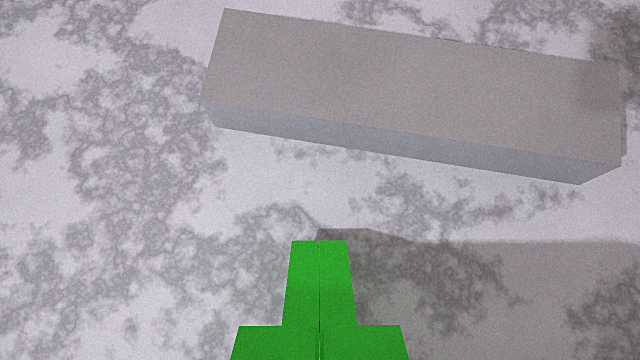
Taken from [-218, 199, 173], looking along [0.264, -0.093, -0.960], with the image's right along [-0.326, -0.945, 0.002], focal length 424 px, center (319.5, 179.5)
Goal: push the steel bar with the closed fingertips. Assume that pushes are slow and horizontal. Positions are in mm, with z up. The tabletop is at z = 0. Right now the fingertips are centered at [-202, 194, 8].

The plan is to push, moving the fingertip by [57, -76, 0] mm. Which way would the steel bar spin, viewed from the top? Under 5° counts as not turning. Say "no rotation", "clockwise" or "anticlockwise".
anticlockwise

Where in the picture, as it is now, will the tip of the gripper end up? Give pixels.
[442, 76]

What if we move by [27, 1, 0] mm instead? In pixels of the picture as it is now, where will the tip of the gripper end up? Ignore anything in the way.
[295, 195]
